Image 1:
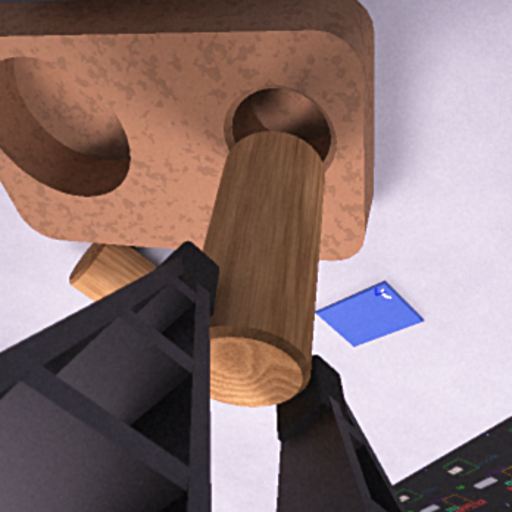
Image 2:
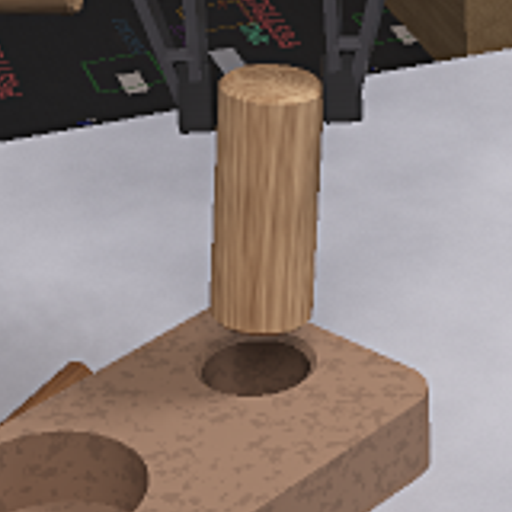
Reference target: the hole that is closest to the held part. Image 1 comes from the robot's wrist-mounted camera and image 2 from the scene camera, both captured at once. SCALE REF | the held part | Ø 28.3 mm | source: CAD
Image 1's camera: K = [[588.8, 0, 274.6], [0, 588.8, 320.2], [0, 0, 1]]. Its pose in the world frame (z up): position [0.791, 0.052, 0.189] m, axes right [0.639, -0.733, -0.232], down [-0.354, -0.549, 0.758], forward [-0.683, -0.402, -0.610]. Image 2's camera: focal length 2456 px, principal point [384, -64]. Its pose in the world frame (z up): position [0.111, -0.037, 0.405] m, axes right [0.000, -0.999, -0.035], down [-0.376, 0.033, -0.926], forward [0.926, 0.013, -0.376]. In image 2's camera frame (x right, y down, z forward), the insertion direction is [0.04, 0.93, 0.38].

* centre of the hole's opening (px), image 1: [279, 139]
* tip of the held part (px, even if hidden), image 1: [274, 172]
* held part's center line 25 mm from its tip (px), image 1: [265, 233]
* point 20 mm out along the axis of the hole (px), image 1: [262, 181]
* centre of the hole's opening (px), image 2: [255, 362]
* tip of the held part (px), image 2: [260, 315]
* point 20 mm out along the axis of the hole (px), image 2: [251, 299]
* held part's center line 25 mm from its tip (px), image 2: [264, 231]
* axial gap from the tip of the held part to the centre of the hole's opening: 0.014 m
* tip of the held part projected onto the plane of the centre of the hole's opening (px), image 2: [263, 361]
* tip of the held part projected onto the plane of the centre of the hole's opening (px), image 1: [286, 143]
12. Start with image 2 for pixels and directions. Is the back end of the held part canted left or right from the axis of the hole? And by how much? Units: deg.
6° right
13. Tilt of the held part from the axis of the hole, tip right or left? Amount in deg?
6° left
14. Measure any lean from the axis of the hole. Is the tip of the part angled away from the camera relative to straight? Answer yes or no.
no
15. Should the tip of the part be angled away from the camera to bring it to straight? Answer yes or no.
yes
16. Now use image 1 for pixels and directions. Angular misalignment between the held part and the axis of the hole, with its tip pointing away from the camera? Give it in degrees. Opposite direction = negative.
+3
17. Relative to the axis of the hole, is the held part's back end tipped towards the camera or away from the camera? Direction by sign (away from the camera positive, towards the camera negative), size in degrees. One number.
-3
